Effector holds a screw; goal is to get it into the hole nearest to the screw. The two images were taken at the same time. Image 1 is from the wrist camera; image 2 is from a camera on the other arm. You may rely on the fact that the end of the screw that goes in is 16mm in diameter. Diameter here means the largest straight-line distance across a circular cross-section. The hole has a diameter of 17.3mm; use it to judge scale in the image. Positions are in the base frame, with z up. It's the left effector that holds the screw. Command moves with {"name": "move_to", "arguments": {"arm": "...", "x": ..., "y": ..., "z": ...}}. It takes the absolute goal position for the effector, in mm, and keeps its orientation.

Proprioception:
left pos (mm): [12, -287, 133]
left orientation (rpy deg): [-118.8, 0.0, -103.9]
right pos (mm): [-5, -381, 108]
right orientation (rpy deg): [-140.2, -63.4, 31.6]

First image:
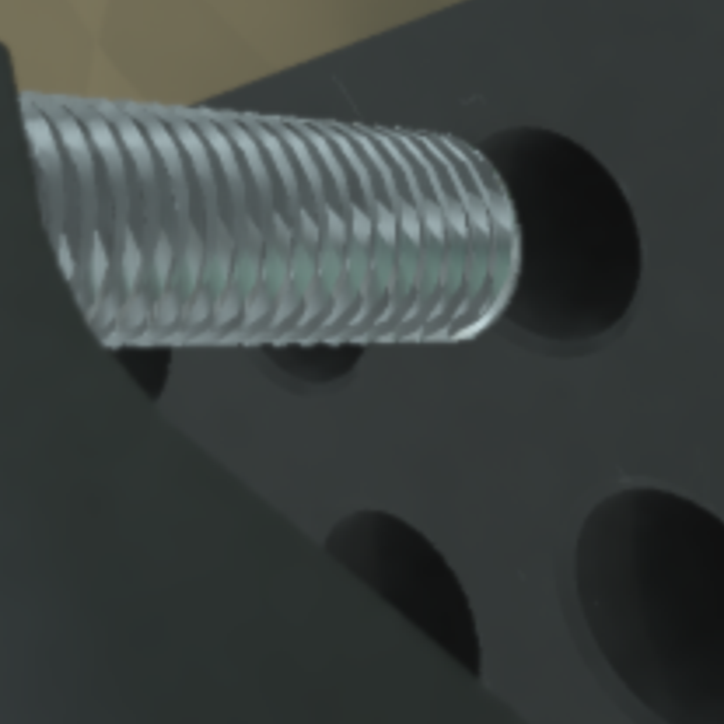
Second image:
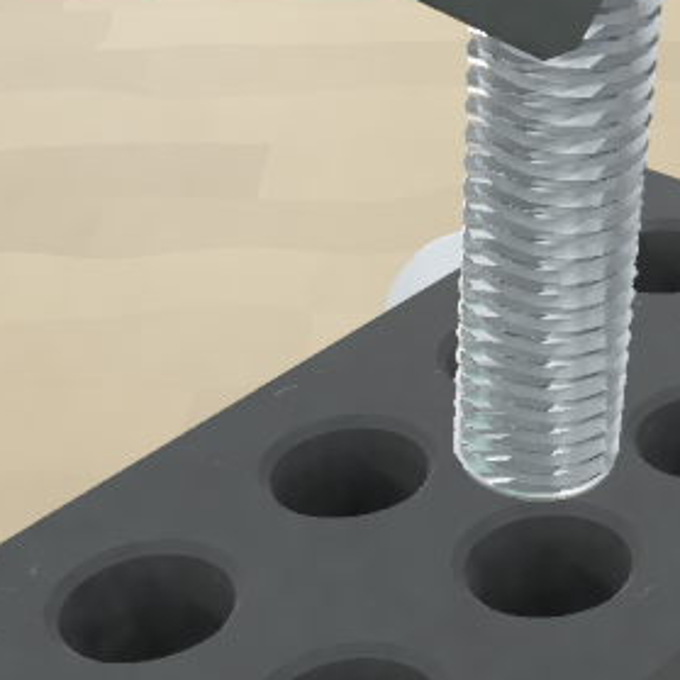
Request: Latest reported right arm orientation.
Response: [-140.2, -63.4, 31.6]

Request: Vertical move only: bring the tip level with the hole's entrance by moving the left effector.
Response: {"name": "move_to", "arguments": {"arm": "left", "x": 12, "y": -287, "z": 118}}
